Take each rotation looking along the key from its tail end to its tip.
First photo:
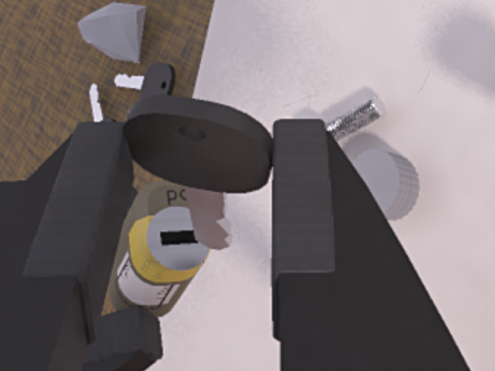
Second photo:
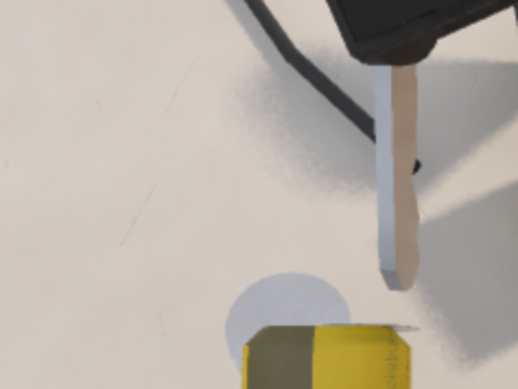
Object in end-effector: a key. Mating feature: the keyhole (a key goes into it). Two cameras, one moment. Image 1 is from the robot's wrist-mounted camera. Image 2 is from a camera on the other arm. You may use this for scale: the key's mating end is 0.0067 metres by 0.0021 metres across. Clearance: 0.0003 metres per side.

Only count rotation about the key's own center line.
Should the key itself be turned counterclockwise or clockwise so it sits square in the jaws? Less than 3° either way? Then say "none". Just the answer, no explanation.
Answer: Counterclockwise
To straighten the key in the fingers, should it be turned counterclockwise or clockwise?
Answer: Counterclockwise
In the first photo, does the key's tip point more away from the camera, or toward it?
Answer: Away
